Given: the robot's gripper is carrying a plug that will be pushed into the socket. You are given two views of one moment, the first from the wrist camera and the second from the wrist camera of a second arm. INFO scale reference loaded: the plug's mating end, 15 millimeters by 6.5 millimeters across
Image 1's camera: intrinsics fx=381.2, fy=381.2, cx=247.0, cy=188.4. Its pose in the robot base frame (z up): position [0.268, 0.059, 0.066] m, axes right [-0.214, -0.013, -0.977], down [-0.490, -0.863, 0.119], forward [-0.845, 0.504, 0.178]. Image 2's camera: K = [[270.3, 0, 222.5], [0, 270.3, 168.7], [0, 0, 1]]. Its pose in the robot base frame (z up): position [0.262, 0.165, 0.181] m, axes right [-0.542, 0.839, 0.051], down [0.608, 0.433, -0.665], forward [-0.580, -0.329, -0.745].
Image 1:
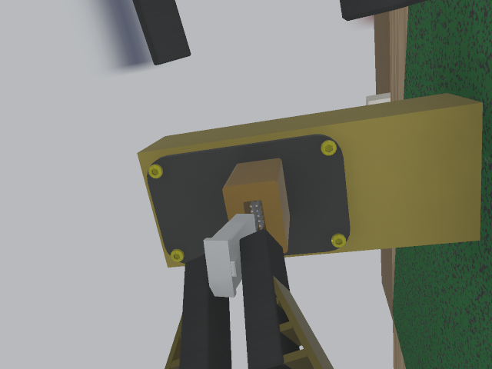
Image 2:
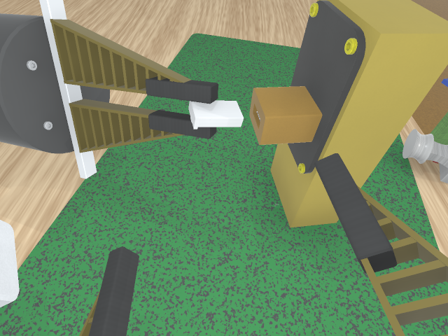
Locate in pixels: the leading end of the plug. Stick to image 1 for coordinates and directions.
[247, 234]

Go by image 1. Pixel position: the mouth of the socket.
[255, 220]

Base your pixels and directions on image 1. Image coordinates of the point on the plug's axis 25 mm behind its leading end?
[220, 266]

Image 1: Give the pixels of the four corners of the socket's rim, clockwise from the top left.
[242, 202], [261, 199], [268, 238], [250, 240]

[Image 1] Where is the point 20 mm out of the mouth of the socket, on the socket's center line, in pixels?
[248, 246]

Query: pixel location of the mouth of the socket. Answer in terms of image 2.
[256, 116]

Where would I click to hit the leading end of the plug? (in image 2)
[238, 113]

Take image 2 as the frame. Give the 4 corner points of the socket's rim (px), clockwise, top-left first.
[254, 103], [260, 119], [258, 129], [252, 112]

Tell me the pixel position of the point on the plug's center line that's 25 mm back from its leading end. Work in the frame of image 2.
[194, 113]

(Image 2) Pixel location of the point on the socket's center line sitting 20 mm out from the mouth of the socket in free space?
[221, 117]

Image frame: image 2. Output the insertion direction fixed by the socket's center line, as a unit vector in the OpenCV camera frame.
[0.99, -0.07, 0.13]

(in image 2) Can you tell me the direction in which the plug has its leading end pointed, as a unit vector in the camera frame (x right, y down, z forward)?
[0.95, -0.05, 0.31]

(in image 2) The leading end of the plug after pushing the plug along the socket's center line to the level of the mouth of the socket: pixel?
[256, 112]

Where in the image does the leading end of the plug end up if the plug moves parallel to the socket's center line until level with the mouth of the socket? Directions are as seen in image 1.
[250, 222]

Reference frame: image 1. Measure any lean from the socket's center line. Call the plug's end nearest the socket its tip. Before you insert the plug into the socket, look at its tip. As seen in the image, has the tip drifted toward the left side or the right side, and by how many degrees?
The right side, 10 degrees

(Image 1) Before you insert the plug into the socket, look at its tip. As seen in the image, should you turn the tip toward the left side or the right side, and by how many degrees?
The left side, 10 degrees

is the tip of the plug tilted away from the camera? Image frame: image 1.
yes

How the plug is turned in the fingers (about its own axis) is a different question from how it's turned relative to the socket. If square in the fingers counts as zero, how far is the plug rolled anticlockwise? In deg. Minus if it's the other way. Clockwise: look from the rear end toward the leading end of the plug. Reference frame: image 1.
-23

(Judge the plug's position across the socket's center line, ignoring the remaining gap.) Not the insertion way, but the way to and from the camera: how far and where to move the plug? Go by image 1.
1.2 mm closer to the camera

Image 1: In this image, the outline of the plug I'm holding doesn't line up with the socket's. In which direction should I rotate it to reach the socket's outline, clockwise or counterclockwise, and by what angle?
Counterclockwise, 3°.

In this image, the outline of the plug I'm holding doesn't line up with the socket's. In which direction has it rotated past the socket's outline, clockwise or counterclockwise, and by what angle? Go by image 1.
Clockwise, 3°.

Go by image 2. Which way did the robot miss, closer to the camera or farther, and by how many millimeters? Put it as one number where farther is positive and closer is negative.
-0.7 mm

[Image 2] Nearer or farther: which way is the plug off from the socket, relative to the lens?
Nearer
